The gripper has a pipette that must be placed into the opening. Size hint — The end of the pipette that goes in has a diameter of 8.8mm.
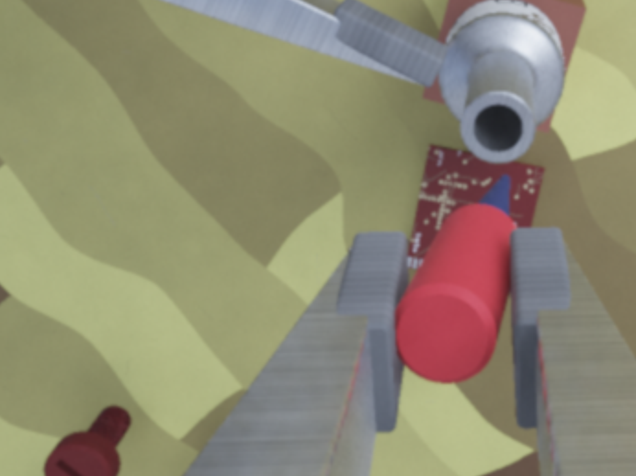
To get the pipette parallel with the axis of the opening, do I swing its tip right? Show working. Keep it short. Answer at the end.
Tip at [505, 179]
50 mm back along its center line: [471, 264]
If it were straight, that would be at [500, 294]
The difference has a component of 31.3 px left
At about 6.9 px/mm, that's 31.3 / 6.9 = 4.5 mm
Its tail end leans asin(4.5 / 50) = 5° that way, so its tip points right
Answer: No
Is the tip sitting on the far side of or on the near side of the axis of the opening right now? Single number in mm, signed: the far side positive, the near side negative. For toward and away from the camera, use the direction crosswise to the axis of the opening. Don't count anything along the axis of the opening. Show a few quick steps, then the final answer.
Tip at [505, 179], opening at [498, 128]
Gap along the axis ≈ 21.7 mm
Pushed straight in, it lands at [506, 145]
Its miss has a component of 16.4 px to the far side
Scale that way ≈ 4.45 px/mm
Offset = 16.4 / 4.45 = 3.7 mm
Answer: 3.7
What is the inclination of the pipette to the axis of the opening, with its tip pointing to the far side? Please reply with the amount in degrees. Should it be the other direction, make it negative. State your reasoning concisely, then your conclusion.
Tip at [505, 179]
50 mm back along its center line: [471, 264]
If it were straight, that would be at [500, 294]
The difference has a component of 27.3 px to the near side
At about 6.31 px/mm, that's 27.3 / 6.31 = 4.3 mm
Its tail end leans asin(4.3 / 50) = 5° that way, so its tip points to the far side
Answer: 5
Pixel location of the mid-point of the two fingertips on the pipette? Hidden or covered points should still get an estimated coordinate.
[459, 276]
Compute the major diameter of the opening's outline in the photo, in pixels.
50
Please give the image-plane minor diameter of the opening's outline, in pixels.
48
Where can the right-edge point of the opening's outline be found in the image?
[523, 129]
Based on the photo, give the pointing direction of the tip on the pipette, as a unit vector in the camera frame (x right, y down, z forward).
[0.09, -0.19, 0.98]
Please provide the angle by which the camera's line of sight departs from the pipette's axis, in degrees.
15
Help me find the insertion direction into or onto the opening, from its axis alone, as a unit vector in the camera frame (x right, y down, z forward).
[0.01, -0.28, 0.96]
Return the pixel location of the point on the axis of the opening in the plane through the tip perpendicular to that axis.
[495, 160]
